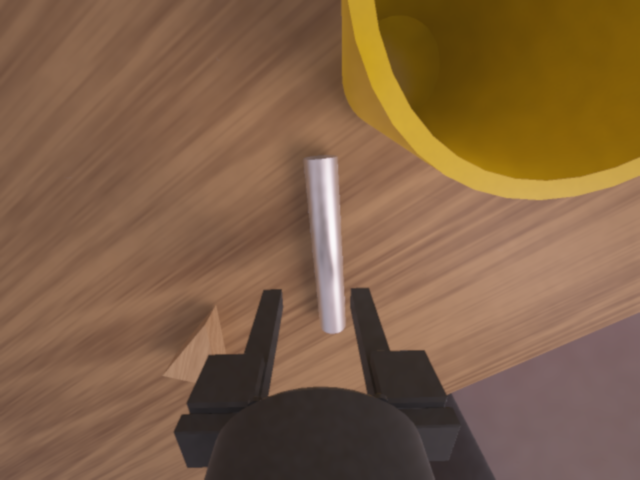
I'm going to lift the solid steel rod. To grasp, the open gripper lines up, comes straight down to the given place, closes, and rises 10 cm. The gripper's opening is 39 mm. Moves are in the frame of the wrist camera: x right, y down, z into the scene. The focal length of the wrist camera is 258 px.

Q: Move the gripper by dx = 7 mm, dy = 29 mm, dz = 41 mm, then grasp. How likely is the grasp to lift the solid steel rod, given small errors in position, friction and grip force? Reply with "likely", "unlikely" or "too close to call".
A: too close to call
